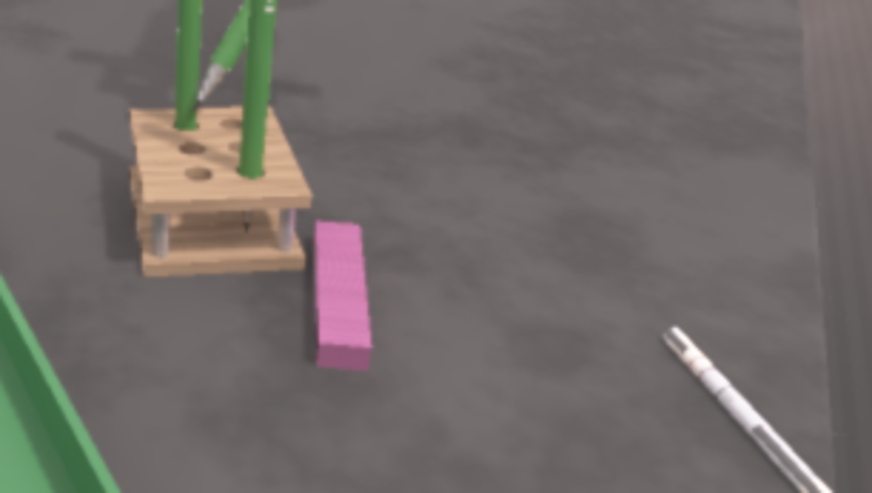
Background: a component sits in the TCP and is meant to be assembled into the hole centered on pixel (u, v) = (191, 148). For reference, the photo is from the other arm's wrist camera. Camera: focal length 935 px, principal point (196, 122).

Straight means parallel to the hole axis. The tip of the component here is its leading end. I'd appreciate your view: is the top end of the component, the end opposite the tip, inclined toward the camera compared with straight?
No
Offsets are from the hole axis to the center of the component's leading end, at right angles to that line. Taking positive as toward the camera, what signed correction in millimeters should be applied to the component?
+7 mm
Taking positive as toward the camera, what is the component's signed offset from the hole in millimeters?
-7 mm
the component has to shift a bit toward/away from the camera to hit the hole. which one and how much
toward, 7 mm
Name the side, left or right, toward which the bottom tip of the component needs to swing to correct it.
right
